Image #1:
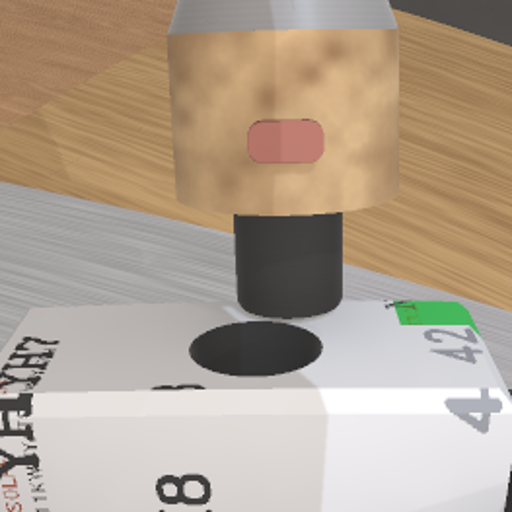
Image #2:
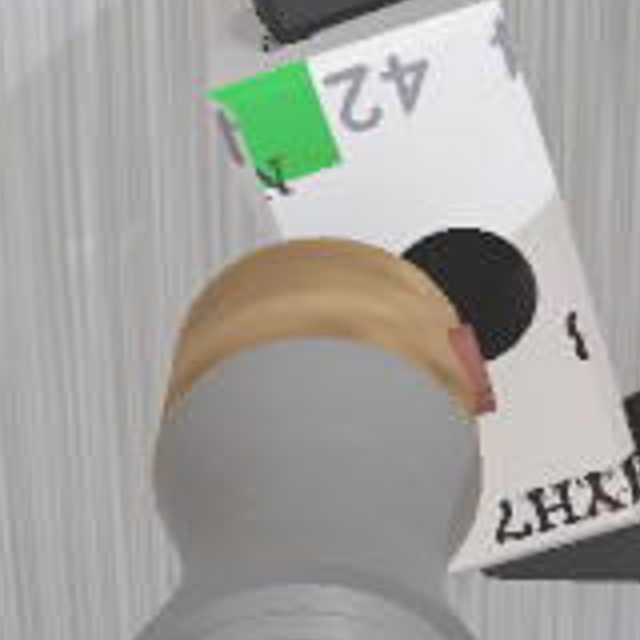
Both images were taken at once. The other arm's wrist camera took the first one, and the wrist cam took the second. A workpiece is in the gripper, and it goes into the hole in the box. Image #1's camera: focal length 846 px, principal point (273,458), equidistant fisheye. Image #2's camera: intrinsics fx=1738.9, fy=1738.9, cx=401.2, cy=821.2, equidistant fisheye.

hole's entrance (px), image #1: (255,347)
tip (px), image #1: (289,301)
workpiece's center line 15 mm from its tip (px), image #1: (286,157)
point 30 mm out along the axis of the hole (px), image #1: (246,12)
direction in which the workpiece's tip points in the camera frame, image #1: [0.03, 0.87, 0.49]
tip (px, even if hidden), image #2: (325,305)
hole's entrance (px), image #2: (460,298)
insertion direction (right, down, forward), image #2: [-0.06, -0.65, 0.76]
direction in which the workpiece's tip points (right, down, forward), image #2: [-0.02, -0.67, 0.74]
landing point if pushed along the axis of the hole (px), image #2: (325,303)
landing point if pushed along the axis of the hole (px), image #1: (290,305)
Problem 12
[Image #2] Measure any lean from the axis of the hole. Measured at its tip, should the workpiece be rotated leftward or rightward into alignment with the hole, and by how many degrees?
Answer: Leftward, 2°
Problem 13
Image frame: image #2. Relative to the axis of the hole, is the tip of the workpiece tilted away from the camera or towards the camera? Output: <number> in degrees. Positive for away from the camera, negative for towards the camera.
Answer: -1
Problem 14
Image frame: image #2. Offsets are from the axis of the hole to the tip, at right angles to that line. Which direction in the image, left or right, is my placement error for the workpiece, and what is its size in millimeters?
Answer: Left, 10.7 mm
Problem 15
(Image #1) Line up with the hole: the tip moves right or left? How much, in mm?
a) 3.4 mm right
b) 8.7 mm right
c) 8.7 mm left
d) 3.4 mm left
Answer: d
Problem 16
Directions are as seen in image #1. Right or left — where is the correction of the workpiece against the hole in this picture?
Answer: Left
